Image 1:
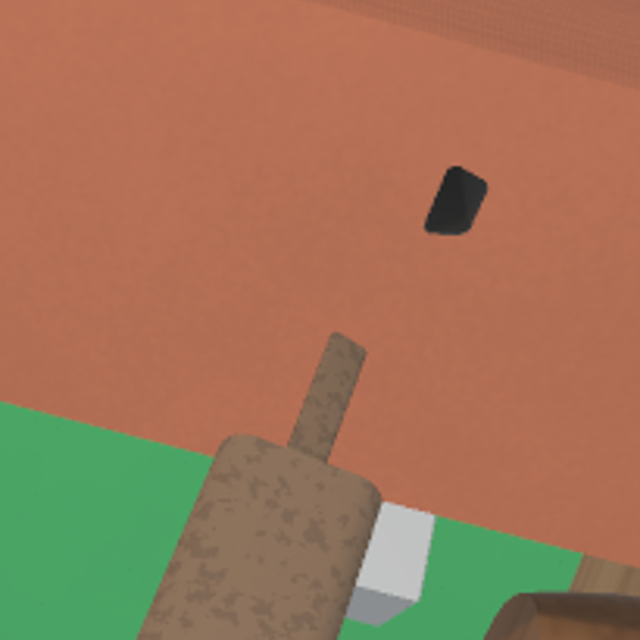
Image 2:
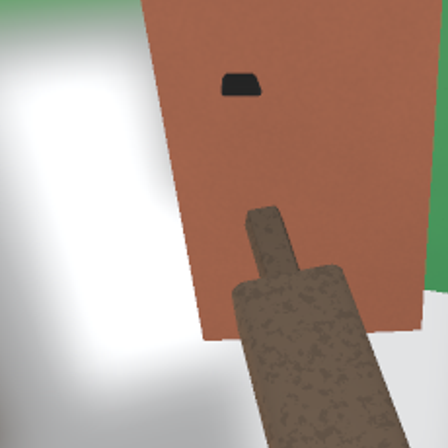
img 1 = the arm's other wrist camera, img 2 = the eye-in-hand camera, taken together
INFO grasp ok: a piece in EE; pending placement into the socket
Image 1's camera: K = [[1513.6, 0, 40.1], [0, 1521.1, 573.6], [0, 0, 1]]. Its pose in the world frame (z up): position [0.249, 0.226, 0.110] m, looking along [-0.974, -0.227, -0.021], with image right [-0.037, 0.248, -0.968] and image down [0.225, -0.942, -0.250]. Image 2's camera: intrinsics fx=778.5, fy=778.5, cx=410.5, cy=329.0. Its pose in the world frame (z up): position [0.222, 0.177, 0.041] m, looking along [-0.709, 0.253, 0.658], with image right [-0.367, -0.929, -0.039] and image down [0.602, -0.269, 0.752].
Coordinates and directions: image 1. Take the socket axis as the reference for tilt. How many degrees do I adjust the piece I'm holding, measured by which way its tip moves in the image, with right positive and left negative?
-15°
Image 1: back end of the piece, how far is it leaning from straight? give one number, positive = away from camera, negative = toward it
+7°
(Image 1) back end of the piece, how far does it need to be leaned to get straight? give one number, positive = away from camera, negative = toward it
-7°
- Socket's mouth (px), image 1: [456, 203]
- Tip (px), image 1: [341, 362]
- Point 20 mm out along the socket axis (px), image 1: [474, 354]
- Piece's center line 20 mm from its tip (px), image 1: [251, 597]
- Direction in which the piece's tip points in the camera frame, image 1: [0.36, -0.73, 0.58]
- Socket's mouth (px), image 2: [240, 84]
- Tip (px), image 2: [262, 214]
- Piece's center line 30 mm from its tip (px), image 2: [326, 415]
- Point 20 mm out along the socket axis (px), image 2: [233, 157]
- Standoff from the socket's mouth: 20.4 mm
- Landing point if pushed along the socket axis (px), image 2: [265, 136]
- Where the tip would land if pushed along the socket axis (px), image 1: [341, 210]
